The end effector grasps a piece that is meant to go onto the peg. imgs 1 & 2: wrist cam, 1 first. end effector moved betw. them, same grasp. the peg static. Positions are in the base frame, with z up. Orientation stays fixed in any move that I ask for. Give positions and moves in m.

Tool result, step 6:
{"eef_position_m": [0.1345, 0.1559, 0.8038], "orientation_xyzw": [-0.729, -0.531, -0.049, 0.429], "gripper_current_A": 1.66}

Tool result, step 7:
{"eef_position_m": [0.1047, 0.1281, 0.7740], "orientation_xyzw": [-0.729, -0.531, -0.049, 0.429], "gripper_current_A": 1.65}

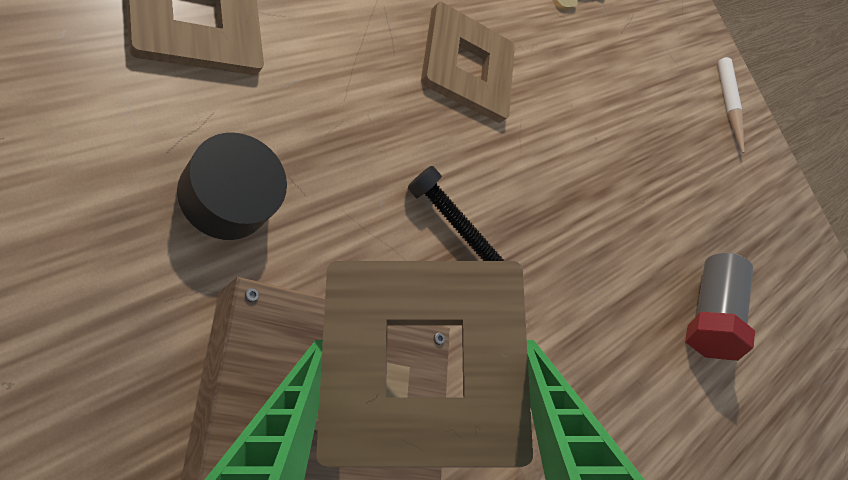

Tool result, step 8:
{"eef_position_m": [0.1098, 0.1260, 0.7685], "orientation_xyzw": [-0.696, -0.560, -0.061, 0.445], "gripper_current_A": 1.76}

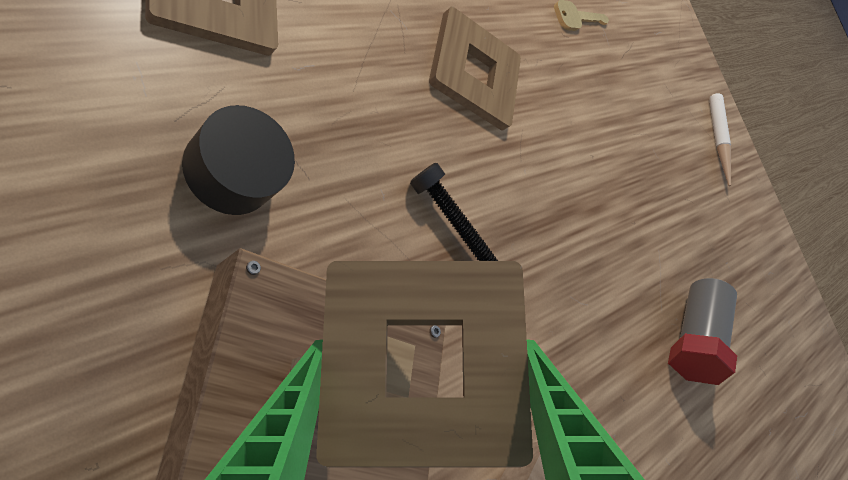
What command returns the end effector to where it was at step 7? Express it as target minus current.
[-0.0051, 0.0021, 0.0055]
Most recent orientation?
[-0.696, -0.560, -0.061, 0.445]
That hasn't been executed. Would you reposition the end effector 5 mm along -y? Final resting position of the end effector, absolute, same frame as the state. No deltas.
[0.1098, 0.1210, 0.7685]
